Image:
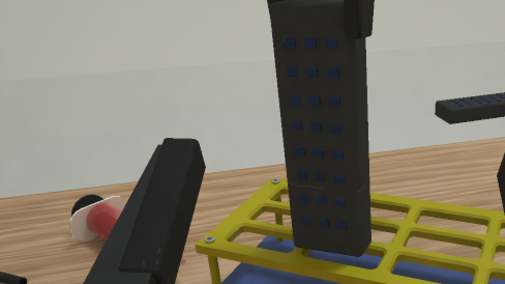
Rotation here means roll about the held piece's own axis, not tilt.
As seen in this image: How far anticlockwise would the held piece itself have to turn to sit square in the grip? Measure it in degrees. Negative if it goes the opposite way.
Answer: -23.9

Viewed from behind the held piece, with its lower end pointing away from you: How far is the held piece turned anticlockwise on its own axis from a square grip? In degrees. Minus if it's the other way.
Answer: 23.9

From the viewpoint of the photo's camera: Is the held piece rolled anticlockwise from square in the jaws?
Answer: Yes

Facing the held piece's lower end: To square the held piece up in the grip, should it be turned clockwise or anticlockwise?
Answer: Anticlockwise
